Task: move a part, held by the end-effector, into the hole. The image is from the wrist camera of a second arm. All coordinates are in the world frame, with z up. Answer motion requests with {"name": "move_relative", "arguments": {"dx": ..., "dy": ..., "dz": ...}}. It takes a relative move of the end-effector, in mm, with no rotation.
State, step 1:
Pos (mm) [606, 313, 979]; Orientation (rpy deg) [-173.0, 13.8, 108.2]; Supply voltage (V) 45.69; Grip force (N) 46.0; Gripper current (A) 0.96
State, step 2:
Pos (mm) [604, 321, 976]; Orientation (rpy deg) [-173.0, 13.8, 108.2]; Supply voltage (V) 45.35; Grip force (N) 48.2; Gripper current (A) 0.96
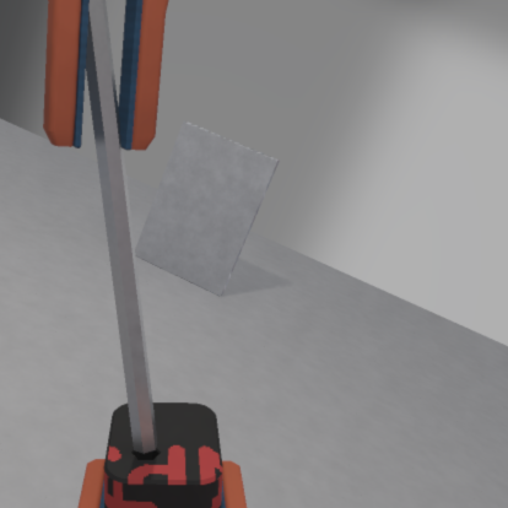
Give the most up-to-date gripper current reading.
0.96 A
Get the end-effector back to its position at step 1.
{"name": "move_relative", "arguments": {"dx": 2, "dy": -8, "dz": 3}}
